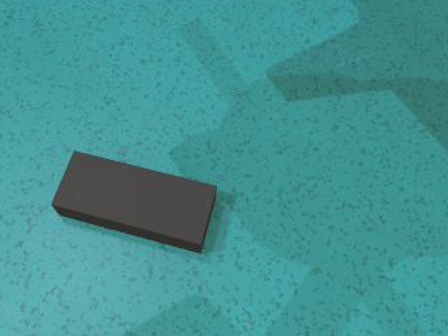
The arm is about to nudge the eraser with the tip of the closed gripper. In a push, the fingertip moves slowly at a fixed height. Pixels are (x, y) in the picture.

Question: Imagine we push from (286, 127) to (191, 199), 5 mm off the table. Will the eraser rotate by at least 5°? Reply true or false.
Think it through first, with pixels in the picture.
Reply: In the picture, it goes mostly left.
The center of mass is at (136, 201).
The push's line passes below the center of mass.
Pushing left, below the center of mass, turns it clockwise.
Answer: true
